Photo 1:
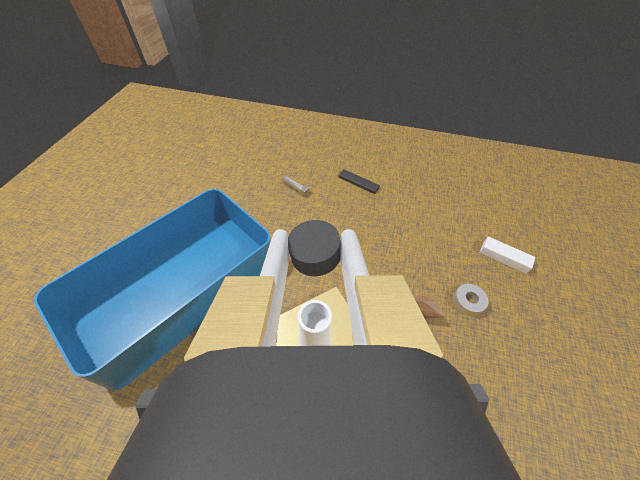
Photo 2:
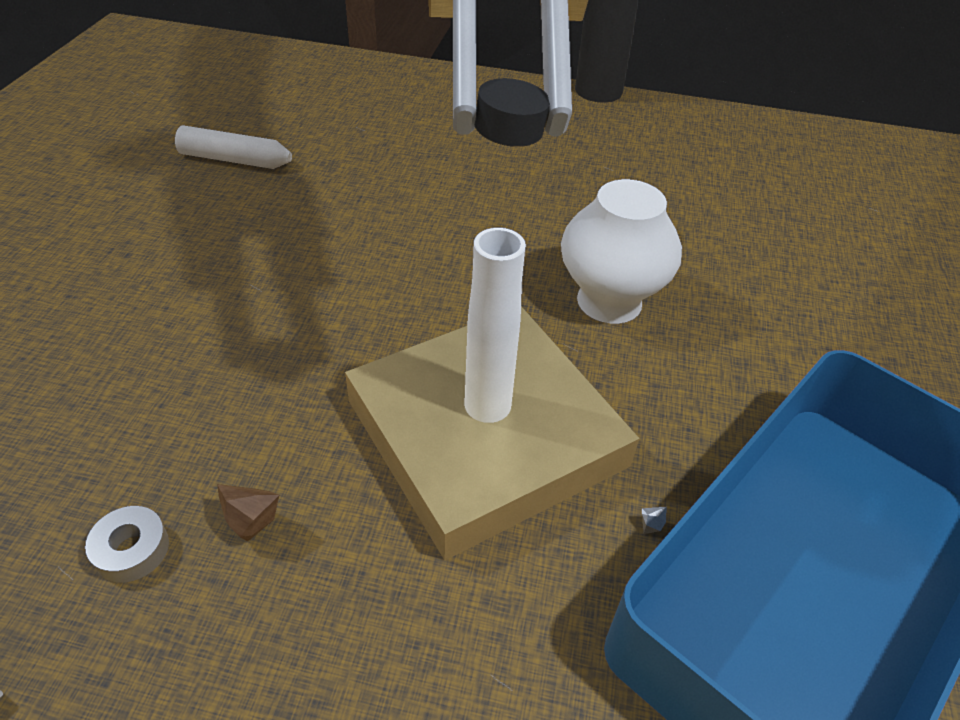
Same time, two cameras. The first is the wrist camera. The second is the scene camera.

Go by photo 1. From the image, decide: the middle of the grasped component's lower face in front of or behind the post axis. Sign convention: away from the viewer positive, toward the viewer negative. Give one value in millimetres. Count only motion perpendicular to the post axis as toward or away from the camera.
9.5
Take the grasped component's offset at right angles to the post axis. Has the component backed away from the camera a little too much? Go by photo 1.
Yes
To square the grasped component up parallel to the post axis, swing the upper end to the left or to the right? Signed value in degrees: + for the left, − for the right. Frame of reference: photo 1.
-6
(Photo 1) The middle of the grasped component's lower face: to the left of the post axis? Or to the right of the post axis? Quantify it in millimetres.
0.7 mm right
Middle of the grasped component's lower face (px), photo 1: (316, 254)
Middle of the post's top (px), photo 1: (314, 315)
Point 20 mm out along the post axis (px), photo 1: (314, 304)
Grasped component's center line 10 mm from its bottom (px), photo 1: (314, 245)
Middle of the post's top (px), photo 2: (499, 243)
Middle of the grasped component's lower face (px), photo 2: (508, 127)
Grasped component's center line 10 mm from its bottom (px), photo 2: (512, 106)
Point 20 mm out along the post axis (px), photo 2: (502, 210)
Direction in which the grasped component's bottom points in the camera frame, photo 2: [-0.14, 0.69, 0.71]
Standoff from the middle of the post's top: 70.6 mm
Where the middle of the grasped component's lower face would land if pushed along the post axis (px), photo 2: (499, 254)
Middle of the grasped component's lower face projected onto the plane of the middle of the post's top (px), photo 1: (315, 304)
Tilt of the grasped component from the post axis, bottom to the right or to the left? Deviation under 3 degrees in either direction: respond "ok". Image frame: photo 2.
Left
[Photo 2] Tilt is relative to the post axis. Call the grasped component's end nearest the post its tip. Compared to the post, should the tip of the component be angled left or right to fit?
Right.
